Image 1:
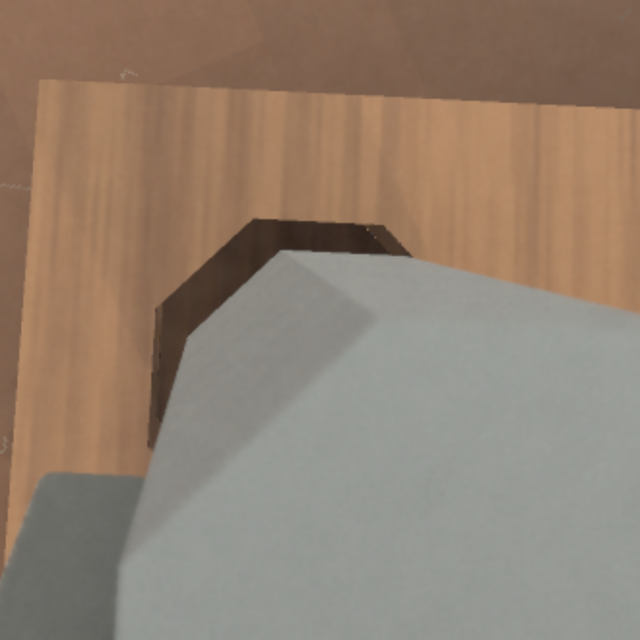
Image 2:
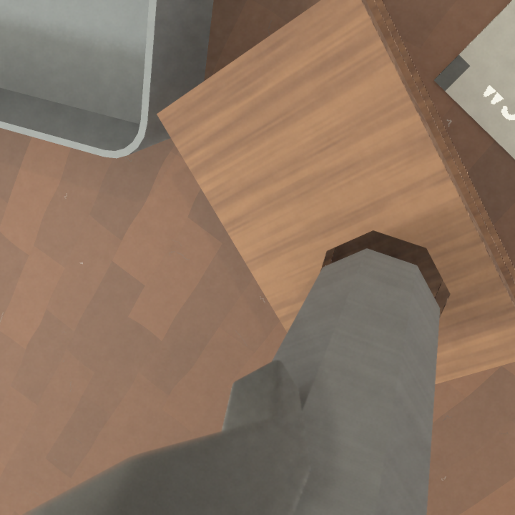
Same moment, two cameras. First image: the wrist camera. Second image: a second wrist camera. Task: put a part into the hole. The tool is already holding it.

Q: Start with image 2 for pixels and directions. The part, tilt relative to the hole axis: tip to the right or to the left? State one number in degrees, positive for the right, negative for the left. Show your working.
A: Tip at [372, 308]
50 mm back along its center line: [339, 420]
If it were straight, that would be at [338, 418]
The difference has a component of 1.4 px to the right
At about 4.99 px/mm, that's 1.4 / 4.99 = 0.3 mm
Its back end leans asin(0.3 / 50) = 0° that way
Answer: 0

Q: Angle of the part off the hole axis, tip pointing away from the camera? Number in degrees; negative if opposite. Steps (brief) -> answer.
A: Tip at [372, 308]
50 mm back along its center line: [339, 420]
If it were straight, that would be at [338, 418]
The difference has a component of 1.2 px further from the camera
At about 3.81 px/mm, that's 1.2 / 3.81 = 0.3 mm
Its back end leans asin(0.3 / 50) = 0° that way
Answer: 0

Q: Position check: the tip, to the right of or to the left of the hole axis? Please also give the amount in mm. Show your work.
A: Tip at [372, 308], hole at [378, 294]
Gap along the axis ≈ 13.7 mm
Pushed straight in, it lands at [378, 287]
Its miss has a component of 1.9 px to the left
Scale that way ≈ 3.33 px/mm
Offset = 1.9 / 3.33 = 0.6 mm
Answer: left, 0.6 mm

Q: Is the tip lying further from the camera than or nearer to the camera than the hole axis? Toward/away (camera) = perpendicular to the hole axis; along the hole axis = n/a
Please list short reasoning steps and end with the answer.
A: Tip at [372, 308], hole at [378, 294]
Gap along the axis ≈ 13.7 mm
Pushed straight in, it lands at [378, 287]
Its miss has a component of 6.1 px nearer to the camera
Scale that way ≈ 2.91 px/mm
Offset = 6.1 / 2.91 = 2.1 mm
Answer: nearer
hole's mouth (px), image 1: [312, 385]
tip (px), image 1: [337, 409]
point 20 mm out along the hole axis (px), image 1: [324, 407]
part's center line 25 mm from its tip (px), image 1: [357, 444]
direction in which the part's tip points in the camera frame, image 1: [-0.01, 0.18, 0.98]
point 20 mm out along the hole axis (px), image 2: [369, 325]
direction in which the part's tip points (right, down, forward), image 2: [0.32, -0.38, 0.87]
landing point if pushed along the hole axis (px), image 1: [328, 394]

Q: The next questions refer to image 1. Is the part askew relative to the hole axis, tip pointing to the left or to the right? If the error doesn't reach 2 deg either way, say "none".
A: none

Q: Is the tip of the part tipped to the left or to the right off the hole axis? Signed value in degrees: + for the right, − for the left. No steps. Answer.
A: 0
